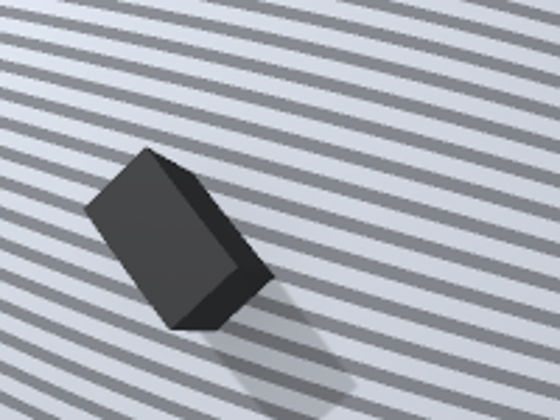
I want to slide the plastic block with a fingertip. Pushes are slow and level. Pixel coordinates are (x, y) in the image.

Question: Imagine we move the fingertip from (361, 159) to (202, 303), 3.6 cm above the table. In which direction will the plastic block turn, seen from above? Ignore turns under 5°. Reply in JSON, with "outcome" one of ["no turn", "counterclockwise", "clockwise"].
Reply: {"outcome": "clockwise"}
